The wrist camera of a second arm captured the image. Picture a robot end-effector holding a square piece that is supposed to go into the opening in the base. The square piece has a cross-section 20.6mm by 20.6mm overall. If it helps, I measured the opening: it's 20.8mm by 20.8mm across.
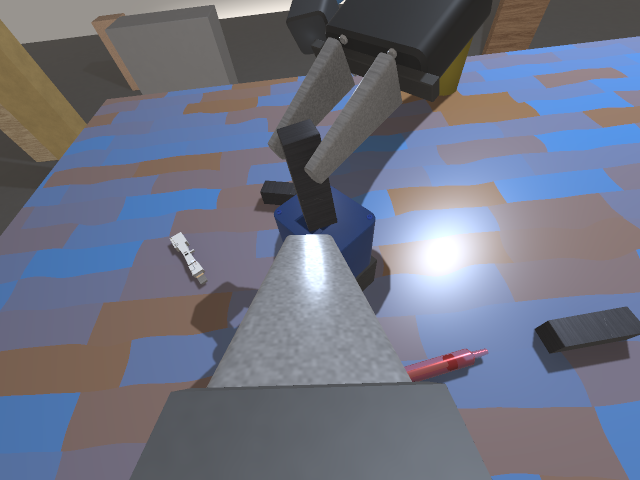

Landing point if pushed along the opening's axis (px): [320, 221]

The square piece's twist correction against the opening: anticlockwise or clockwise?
The twist correction is anticlockwise.

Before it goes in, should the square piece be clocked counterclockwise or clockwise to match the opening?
counterclockwise
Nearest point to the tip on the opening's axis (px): [315, 217]
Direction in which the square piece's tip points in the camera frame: [0.19, 0.66, 0.73]

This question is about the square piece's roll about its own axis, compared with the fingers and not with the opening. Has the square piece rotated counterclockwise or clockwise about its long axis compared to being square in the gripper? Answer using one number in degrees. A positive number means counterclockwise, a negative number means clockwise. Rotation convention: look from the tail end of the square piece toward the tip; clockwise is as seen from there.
-27
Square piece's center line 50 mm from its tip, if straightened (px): [312, 161]

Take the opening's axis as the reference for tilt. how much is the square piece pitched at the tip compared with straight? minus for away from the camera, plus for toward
+7°

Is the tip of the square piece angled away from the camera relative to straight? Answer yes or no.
no
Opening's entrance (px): [315, 219]

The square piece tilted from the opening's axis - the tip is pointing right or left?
Right

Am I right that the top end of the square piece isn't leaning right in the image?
Yes
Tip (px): [319, 218]

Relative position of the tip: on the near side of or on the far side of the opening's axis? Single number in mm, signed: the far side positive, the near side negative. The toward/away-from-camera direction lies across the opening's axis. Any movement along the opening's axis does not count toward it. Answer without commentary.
-2
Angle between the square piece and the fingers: 65°
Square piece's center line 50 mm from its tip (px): [303, 156]
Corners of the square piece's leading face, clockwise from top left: [302, 213], [329, 205], [337, 222], [309, 232]

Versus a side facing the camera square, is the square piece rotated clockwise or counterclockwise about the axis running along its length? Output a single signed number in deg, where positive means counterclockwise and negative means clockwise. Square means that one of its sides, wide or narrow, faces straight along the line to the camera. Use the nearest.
6
